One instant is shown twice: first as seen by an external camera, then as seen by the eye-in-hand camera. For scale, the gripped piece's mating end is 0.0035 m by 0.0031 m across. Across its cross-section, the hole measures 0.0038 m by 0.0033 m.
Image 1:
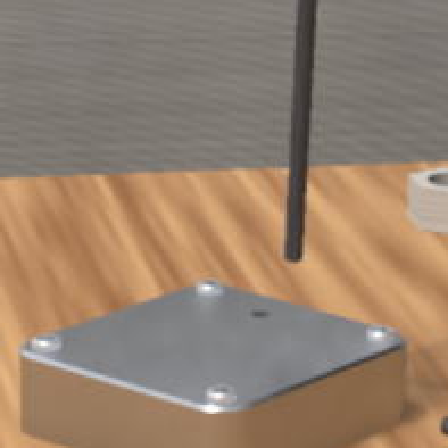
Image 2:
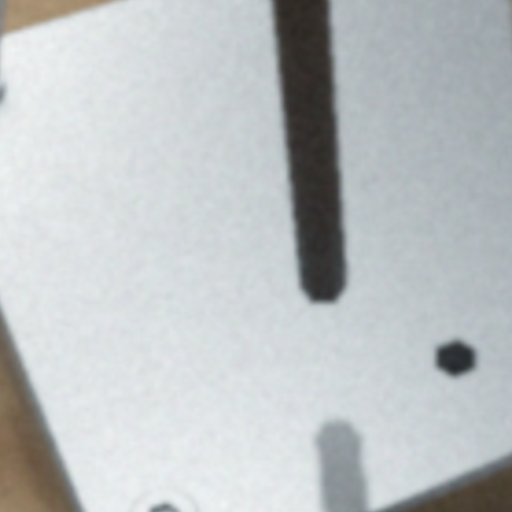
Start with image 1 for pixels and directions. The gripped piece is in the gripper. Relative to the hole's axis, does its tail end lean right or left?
right
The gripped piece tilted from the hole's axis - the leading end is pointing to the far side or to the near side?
far side
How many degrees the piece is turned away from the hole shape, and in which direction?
23° clockwise
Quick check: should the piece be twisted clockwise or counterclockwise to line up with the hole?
counterclockwise
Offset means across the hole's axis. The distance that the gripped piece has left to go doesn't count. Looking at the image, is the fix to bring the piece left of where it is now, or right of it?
The fix is to bring it left.
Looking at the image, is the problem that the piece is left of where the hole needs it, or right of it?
It's right of it.
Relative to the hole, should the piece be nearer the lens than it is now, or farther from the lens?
Farther
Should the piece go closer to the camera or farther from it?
Farther
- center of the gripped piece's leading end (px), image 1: (293, 260)
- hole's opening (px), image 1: (260, 314)
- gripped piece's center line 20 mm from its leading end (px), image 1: (298, 157)
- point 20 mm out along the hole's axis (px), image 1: (262, 213)
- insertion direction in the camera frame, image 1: [-0.04, 0.95, 0.31]
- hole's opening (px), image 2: (455, 358)
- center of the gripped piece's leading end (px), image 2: (323, 288)
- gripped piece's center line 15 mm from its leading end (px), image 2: (314, 169)
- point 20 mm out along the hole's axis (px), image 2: (470, 214)
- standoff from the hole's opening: 13.4 mm
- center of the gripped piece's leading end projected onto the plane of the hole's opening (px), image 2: (323, 379)
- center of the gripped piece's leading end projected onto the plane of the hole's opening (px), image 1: (291, 328)
